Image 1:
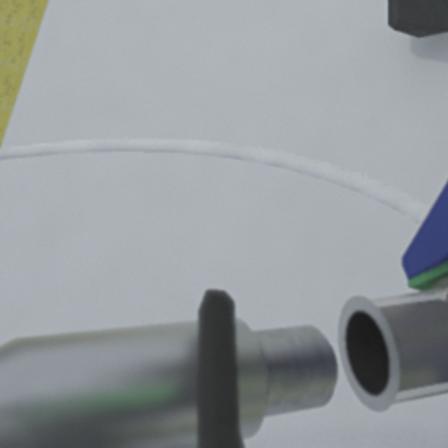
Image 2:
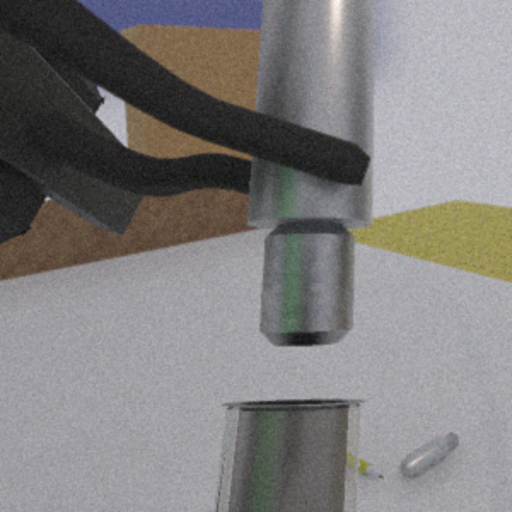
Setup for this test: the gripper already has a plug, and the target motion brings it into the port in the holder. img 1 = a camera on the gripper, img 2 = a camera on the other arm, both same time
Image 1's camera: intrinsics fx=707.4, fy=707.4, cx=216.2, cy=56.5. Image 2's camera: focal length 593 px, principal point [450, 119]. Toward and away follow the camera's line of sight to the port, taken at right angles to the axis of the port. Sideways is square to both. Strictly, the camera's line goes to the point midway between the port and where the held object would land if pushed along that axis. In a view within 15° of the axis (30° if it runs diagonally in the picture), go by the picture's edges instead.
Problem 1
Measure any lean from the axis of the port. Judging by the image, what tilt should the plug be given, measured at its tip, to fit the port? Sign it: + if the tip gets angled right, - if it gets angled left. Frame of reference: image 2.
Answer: -2°
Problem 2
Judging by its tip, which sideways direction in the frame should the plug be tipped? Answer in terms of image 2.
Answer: Left
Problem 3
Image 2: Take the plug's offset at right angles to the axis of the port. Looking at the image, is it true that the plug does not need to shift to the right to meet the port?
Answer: Yes
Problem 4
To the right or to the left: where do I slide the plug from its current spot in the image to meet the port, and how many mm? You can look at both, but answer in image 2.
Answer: To the left, 0.7 mm
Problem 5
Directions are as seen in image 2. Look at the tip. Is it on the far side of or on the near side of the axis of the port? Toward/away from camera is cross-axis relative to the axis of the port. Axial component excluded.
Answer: far side
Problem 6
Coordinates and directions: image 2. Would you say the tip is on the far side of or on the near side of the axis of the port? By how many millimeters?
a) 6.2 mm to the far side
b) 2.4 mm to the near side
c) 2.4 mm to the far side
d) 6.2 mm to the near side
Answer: c
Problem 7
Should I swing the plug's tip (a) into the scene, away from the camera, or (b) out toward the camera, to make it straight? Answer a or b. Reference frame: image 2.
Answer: b
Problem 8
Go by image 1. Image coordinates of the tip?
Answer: [322, 363]
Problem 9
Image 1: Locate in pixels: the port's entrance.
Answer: [366, 352]
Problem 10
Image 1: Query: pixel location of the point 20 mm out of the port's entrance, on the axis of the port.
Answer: [240, 373]
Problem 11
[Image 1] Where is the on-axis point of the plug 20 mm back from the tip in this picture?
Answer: [197, 381]
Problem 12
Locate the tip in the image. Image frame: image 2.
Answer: [306, 343]
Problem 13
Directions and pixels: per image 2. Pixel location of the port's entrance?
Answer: [295, 402]
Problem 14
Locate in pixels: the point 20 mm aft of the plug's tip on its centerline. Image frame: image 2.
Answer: [313, 177]
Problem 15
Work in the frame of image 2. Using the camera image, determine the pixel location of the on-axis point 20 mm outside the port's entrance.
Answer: [310, 223]
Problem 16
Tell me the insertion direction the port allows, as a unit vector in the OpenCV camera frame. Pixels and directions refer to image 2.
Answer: [0.01, 0.92, -0.39]
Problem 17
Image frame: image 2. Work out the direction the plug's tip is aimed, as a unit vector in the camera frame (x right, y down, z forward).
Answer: [0.02, 0.96, -0.27]
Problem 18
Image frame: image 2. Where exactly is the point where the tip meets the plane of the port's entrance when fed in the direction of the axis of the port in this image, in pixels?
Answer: [302, 401]
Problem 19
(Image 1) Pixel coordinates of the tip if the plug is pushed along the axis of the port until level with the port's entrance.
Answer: [359, 357]
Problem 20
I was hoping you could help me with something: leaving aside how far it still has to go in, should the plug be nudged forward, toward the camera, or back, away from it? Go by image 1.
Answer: forward
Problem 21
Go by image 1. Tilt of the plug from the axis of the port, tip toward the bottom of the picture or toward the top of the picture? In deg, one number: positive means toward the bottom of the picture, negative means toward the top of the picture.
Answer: 1
